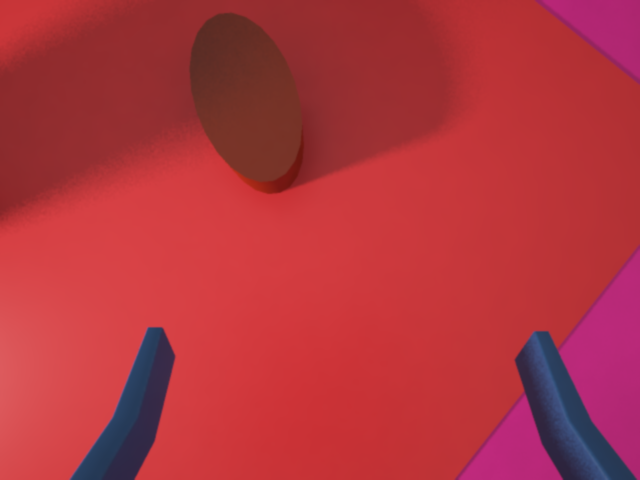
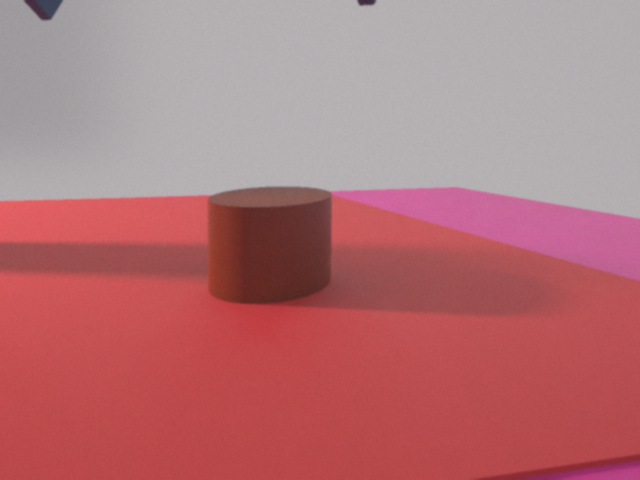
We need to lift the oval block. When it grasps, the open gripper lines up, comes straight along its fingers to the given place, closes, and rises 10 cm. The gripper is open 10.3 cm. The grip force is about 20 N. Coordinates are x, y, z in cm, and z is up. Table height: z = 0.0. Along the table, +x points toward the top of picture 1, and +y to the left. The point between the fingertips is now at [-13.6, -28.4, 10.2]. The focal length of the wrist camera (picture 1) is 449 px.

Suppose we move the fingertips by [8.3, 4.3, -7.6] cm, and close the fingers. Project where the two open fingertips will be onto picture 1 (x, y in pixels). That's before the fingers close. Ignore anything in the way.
[133, 134] and [353, 137]

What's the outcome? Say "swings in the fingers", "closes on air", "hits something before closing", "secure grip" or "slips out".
secure grip

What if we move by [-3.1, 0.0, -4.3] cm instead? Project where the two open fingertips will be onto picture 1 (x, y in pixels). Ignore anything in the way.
[204, 405] and [473, 407]

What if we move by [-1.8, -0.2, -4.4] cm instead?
[209, 370] and [475, 373]

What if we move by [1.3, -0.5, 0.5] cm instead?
[181, 298] and [548, 302]

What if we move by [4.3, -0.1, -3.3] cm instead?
[204, 209] and [482, 213]

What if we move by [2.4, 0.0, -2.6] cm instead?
[195, 260] and [487, 263]

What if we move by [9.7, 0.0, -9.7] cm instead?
[233, 120] and [432, 123]

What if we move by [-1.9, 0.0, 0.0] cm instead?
[170, 410] and [526, 413]
